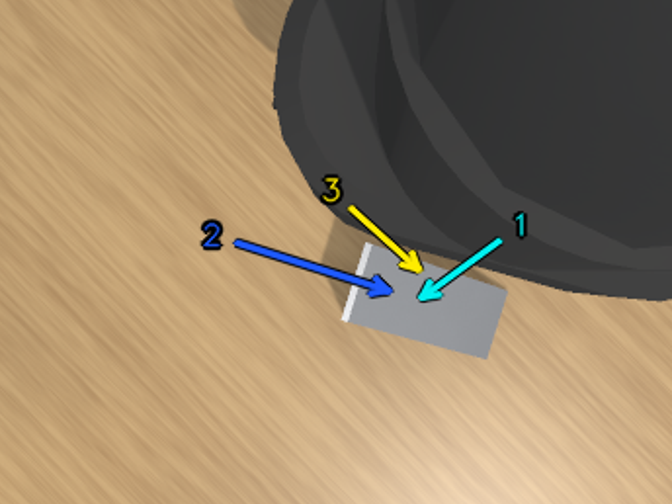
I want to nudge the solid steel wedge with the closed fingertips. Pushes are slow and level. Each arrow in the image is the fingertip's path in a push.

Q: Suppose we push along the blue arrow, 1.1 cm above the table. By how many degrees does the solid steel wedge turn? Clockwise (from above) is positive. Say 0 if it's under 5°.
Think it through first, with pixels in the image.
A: The push goes from (237, 243) to (388, 290).
In the image, it goes mostly right.
The center of mass is at (406, 296).
The push's line passes through the center of mass.
Pushing right, through the center of mass, slides it with almost no turn.
Answer: 0
